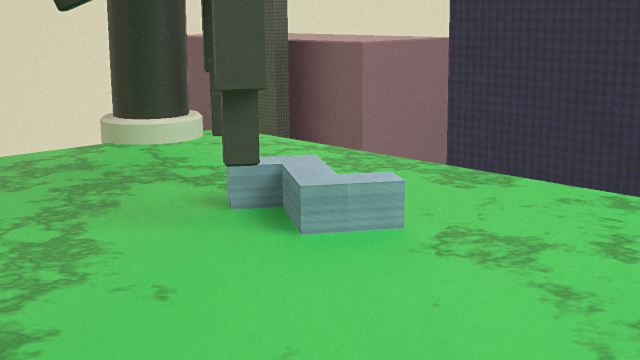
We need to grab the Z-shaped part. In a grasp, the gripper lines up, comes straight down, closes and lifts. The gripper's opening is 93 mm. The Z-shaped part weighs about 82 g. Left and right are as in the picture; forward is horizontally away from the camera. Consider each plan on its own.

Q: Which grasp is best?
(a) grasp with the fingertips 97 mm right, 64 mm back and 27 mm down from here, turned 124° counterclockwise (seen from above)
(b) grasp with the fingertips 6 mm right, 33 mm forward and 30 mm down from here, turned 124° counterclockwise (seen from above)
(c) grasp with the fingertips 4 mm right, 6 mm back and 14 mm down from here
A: (c)

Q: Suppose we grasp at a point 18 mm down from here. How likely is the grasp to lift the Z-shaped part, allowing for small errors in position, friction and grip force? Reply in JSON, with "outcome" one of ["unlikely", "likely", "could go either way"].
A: {"outcome": "likely"}

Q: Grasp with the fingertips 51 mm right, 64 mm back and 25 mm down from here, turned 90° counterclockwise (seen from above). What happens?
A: It's held firmly, and lifts cleanly.

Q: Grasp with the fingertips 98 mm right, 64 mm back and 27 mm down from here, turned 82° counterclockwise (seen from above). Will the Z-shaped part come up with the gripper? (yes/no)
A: no

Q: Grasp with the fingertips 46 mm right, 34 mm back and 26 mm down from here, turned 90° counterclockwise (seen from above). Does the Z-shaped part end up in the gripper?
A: Yes

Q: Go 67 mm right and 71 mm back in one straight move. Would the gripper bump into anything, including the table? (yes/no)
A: no

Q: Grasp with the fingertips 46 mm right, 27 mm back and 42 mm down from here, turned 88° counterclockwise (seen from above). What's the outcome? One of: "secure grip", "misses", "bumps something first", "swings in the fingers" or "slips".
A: bumps something first

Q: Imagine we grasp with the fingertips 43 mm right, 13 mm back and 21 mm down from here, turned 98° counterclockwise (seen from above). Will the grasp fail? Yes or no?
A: No

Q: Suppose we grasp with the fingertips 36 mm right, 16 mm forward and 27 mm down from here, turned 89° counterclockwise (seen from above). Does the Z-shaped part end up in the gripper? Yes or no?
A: Yes

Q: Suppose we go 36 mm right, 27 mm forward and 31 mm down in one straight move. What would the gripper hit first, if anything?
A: The Z-shaped part
